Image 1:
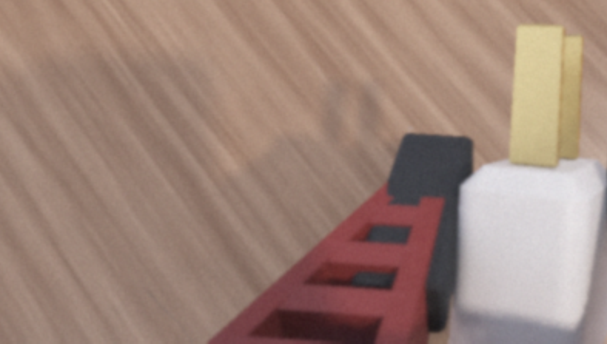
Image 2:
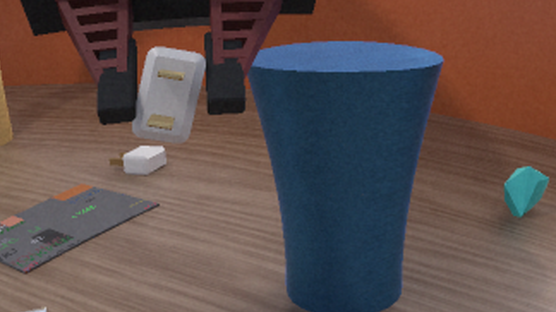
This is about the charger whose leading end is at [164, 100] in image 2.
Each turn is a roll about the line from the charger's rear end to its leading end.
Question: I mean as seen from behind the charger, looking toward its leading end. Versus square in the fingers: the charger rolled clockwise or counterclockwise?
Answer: counterclockwise
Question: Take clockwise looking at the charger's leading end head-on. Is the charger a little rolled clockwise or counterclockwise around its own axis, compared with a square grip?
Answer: clockwise
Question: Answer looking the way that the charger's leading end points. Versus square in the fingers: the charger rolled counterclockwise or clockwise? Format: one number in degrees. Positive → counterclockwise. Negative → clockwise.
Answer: +14.8
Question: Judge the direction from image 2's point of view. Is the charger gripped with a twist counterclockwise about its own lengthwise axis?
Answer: no
